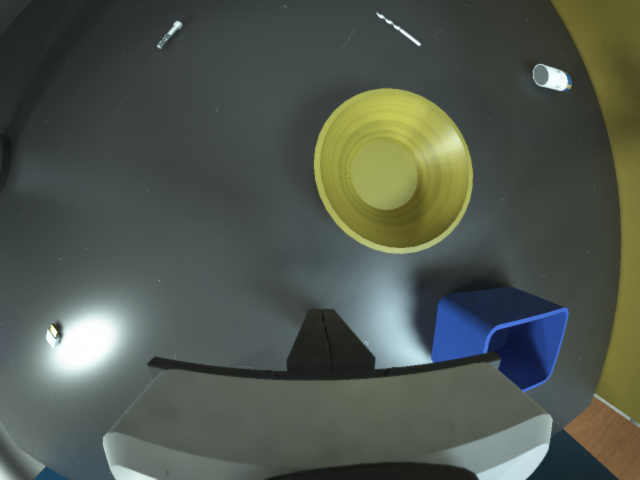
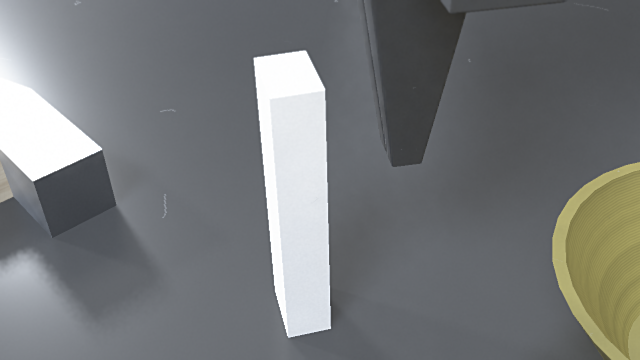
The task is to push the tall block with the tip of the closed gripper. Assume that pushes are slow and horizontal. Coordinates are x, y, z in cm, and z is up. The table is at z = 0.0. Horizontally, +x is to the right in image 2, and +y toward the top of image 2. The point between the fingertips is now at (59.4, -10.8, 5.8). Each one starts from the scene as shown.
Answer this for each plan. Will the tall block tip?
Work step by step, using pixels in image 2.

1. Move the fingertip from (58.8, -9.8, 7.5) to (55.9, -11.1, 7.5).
Center of mass: (296, 206)
Path: (378, 82) to (271, 110)
The push is 7.5 cm up, and the edge of the base is 0.8 cm past the center of mass.
Tipping takes table friction over about 0.1, and most tables have more.
Answer: Yes

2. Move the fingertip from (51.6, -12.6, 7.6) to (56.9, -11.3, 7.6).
Center of mass: (296, 206)
Path: (91, 142) to (308, 108)
The push is 7.6 cm up, and the edge of the base is 0.7 cm past the center of mass.
Tipping takes table friction over about 0.1, and most tables have more.
Answer: Yes
